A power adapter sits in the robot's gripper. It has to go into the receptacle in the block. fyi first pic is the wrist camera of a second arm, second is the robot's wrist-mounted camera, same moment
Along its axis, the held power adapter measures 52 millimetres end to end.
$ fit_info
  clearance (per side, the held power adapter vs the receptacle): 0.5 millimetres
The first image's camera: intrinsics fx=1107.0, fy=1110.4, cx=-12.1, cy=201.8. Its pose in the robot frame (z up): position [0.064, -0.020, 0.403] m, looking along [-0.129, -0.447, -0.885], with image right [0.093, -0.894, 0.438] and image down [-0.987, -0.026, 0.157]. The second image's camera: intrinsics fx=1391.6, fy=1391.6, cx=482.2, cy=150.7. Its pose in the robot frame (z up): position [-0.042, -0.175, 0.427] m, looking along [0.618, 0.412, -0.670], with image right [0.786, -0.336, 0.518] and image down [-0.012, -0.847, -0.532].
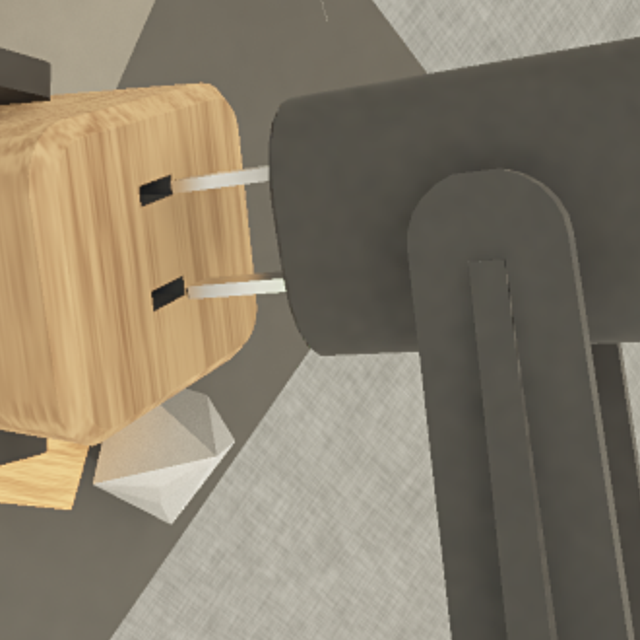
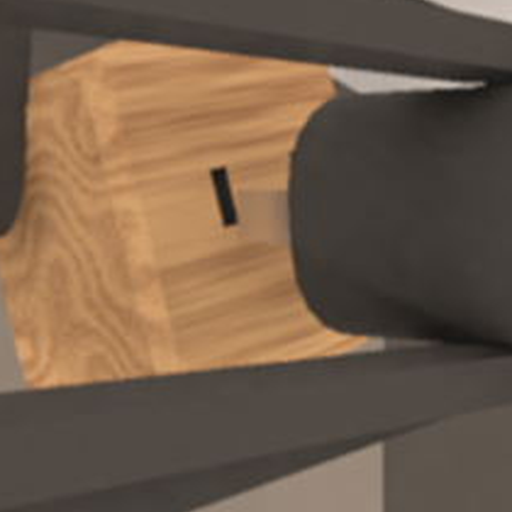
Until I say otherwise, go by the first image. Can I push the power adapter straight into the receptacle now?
No. Tilt the power adapter's rear end 7 degrees toward the bottom of the picture and 8 degrees to the near side, pivoting on its tip. Roll it 5 degrees counterclockwise, as seen from its rear end. Move the power adapter 0.07 cm toward the bottom of the picture and 0.31 cm to the near side. Then guide it straight in.
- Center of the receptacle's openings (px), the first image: (162, 242)
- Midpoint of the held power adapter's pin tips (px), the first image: (187, 237)
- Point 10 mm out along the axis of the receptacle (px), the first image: (236, 244)
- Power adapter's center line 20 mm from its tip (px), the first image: (353, 218)
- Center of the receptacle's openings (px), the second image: (264, 187)
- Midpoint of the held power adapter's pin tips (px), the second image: (278, 210)
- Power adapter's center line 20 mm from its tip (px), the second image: (402, 211)
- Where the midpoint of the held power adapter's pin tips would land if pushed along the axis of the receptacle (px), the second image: (270, 212)
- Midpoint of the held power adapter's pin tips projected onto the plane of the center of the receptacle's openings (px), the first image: (176, 236)
